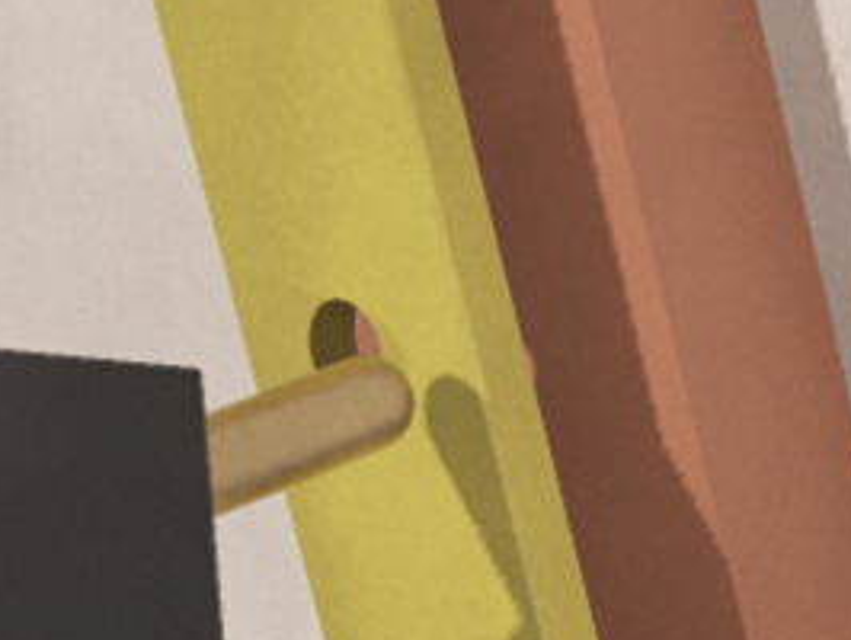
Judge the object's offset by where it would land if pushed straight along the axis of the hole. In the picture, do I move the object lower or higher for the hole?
Move it higher in the picture.

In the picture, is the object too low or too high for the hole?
It's too low in the picture.

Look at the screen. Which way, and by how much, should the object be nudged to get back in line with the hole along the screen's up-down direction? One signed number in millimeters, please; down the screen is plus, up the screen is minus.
-4 mm

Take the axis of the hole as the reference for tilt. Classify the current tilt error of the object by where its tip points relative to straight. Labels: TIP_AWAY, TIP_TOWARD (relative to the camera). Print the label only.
TIP_TOWARD

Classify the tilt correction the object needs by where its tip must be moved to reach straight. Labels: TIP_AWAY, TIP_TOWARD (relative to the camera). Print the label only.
TIP_AWAY

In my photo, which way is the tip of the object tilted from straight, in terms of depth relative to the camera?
Toward the camera

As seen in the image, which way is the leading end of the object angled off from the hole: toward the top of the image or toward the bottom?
top

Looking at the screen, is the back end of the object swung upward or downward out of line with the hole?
downward

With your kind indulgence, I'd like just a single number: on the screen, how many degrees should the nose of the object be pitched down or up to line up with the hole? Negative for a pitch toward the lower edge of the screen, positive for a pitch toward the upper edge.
-3.0°

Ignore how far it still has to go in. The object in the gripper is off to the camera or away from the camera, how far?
To the camera, 9 mm.

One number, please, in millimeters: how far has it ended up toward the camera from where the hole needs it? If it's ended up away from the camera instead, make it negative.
+9 mm
